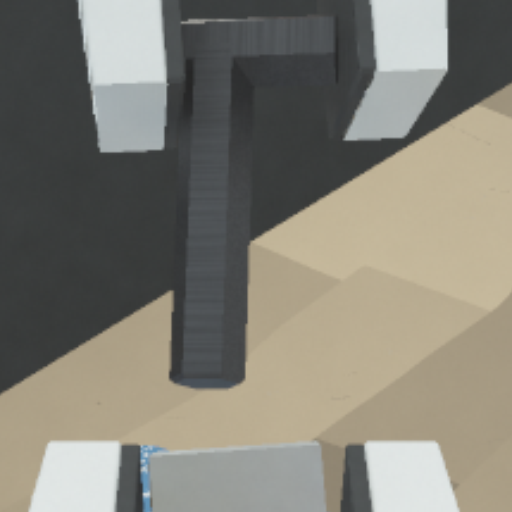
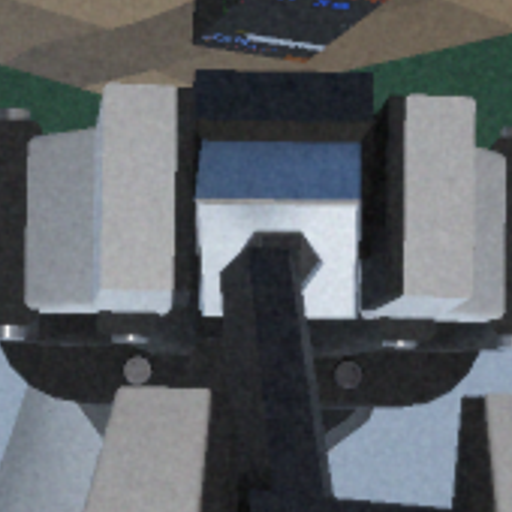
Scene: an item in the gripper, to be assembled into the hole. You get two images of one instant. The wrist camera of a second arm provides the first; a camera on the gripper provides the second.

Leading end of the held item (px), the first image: (206, 383)
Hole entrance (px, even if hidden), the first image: (229, 452)
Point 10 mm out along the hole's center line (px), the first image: (221, 354)
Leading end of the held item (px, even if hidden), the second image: (260, 274)
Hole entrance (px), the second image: (278, 262)
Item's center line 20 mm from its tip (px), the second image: (275, 407)
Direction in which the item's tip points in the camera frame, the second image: [-0.12, -0.61, 0.78]
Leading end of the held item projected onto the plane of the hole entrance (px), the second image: (263, 227)
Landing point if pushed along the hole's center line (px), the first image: (212, 456)
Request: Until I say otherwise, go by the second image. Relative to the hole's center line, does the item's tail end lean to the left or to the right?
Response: Right
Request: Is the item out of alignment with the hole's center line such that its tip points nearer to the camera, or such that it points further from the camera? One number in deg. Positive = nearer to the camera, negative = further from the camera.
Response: -3
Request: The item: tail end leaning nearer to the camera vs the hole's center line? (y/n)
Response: Yes
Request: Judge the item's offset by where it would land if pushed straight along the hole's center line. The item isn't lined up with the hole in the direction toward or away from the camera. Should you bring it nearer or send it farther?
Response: Farther
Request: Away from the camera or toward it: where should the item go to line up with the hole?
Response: Away from it
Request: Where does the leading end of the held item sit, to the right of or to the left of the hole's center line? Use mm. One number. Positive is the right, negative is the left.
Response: -2
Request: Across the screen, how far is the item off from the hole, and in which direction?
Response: 2 mm to the left
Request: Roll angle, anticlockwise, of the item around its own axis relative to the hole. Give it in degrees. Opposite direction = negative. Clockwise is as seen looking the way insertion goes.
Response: -12
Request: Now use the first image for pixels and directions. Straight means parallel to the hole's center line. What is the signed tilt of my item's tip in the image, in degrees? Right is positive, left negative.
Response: -6°
